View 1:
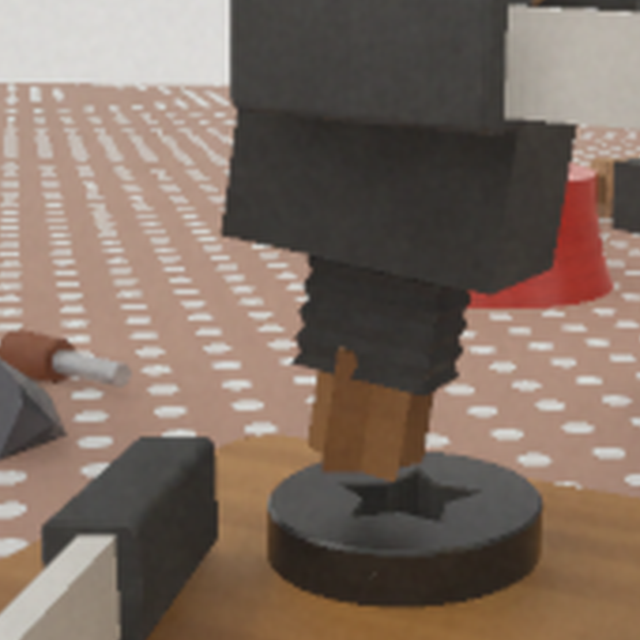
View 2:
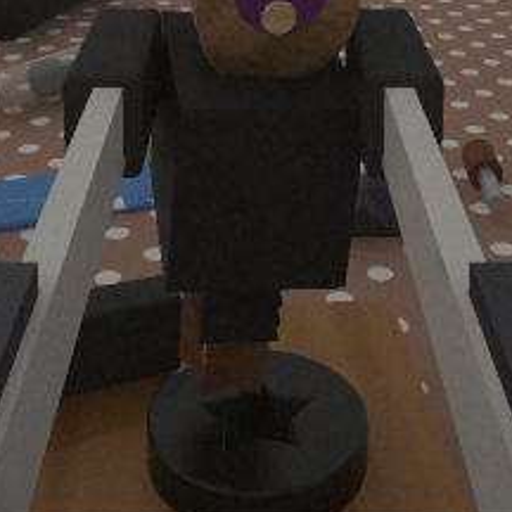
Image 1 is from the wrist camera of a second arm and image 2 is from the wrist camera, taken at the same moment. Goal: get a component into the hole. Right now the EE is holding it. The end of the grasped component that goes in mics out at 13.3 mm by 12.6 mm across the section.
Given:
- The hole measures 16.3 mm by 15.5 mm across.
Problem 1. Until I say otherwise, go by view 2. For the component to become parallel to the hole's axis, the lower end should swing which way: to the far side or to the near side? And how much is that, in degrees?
6° to the near side

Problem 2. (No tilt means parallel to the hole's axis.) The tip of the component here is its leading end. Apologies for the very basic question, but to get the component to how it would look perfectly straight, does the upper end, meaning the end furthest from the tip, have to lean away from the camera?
Yes

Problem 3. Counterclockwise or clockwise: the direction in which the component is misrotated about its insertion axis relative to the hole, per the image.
counterclockwise

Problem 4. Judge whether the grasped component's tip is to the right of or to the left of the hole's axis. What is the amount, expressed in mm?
4.6 mm left

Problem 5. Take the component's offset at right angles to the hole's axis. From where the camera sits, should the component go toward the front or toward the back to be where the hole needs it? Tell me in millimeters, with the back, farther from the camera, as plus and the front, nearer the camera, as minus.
-3.0 mm

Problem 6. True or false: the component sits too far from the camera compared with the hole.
True

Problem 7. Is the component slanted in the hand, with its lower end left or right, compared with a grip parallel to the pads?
left

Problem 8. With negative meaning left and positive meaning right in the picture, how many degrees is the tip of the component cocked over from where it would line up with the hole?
-5°

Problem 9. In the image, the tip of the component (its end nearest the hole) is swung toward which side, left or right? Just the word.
left

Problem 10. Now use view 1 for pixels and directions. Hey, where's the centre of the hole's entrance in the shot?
x=406, y=495

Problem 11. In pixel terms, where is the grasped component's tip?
x=363, y=461

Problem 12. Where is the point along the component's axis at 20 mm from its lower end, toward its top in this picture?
x=389, y=288

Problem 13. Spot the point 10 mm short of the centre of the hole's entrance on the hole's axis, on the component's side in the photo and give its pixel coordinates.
x=408, y=412

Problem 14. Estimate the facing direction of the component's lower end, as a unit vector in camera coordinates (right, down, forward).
[-0.17, 0.97, 0.16]

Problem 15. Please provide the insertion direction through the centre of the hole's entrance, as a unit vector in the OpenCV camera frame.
[-0.04, 0.98, 0.20]

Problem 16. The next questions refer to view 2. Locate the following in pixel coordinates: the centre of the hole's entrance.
x=257, y=413

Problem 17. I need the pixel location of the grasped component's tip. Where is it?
x=225, y=368

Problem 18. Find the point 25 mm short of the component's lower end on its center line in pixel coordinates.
x=239, y=215

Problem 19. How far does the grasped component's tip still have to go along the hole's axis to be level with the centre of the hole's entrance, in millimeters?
5.0 mm

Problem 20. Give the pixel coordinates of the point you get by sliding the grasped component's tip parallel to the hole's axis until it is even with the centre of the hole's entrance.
x=225, y=400

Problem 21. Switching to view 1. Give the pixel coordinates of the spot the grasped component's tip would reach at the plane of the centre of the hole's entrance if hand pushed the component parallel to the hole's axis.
x=362, y=503

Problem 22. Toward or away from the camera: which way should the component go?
Away from the camera

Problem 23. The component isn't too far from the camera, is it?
No, it isn't.
